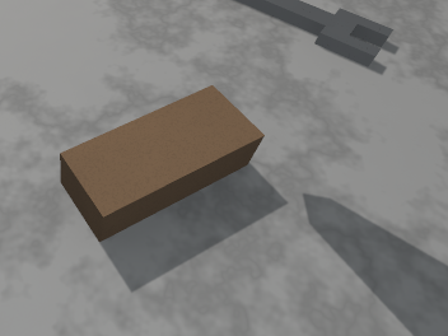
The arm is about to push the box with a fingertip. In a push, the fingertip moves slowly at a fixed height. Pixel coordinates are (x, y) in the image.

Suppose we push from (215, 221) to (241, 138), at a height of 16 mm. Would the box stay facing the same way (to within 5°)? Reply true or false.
false
